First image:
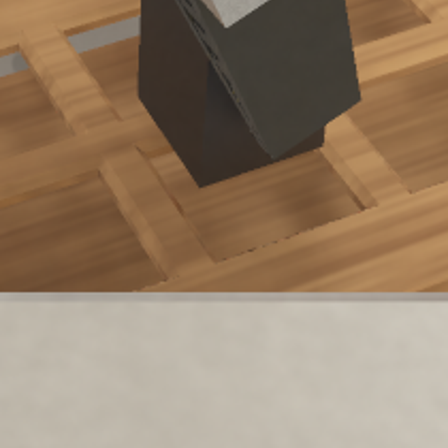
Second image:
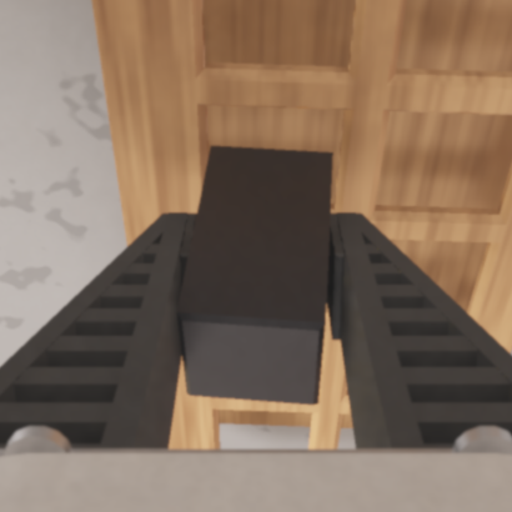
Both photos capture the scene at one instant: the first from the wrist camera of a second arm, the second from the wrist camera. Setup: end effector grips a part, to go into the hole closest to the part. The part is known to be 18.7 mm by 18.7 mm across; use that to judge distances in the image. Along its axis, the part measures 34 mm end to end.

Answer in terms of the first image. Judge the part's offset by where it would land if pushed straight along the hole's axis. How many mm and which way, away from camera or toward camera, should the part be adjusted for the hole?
2.2 mm away from the camera.

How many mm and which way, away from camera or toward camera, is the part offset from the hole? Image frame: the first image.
2.2 mm toward the camera.

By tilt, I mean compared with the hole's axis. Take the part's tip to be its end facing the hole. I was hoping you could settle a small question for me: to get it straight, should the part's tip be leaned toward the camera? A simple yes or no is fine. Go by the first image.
Yes

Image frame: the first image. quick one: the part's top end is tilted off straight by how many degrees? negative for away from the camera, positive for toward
+2.5°

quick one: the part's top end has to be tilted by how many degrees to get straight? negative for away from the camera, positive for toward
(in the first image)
-2.5°

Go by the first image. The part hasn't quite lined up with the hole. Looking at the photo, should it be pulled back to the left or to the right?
It should be pulled back to the right.

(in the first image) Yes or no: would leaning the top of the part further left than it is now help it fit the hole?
yes

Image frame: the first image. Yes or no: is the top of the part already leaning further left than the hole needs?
no

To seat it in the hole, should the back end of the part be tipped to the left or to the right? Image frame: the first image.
left
